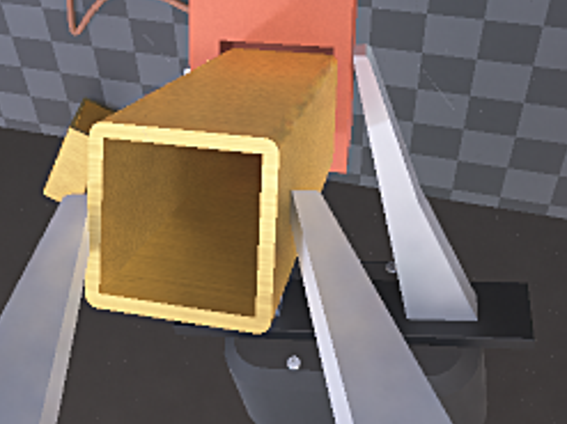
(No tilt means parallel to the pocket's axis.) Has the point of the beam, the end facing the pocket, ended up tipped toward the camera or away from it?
Away from it
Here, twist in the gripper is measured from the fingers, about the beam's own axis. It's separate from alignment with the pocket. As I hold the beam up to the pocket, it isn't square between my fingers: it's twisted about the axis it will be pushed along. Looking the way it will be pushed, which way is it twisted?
Clockwise
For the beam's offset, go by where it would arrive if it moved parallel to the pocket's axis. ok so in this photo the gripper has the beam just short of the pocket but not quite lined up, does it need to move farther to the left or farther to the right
farther to the left
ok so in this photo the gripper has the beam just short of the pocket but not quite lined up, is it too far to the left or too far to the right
too far to the right
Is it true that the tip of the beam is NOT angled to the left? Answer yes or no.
yes
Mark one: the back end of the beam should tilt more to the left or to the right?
right
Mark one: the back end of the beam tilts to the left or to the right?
left
